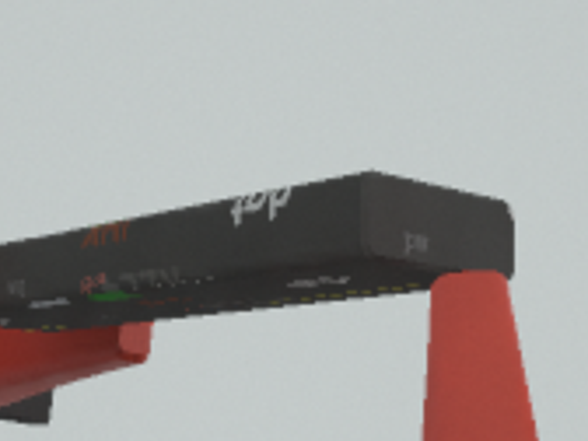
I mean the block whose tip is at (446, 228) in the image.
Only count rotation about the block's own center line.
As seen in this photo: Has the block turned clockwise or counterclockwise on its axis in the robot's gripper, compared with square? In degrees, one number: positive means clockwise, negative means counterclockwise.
-7
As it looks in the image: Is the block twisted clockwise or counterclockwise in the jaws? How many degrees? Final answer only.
7° counterclockwise
